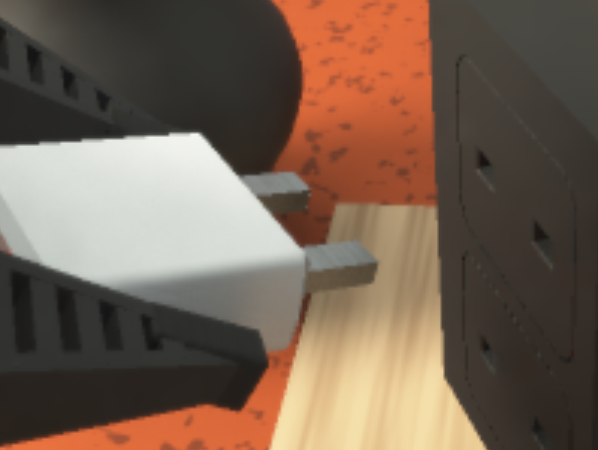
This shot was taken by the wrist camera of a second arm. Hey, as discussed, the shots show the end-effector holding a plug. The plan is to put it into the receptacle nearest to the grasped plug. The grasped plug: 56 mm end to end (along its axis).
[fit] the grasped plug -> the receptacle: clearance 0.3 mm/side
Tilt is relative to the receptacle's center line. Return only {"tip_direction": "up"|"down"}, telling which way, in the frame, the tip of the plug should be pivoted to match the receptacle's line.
{"tip_direction": "up"}
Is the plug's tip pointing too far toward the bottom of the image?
Yes
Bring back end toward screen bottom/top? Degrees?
Toward screen bottom, 6.5°
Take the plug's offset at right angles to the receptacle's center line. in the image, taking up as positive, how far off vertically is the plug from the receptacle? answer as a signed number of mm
+3.9 mm
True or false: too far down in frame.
False
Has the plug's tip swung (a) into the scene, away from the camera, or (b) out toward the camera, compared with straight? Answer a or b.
a
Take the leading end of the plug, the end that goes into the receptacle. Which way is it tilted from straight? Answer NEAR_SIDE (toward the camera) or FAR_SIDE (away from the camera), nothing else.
FAR_SIDE
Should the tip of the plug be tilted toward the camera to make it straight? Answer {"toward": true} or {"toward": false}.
{"toward": true}
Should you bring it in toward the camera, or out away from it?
In toward the camera
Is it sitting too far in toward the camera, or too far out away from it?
Too far out away from it
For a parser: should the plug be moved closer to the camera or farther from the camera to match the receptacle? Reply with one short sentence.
It should be moved closer to the camera.
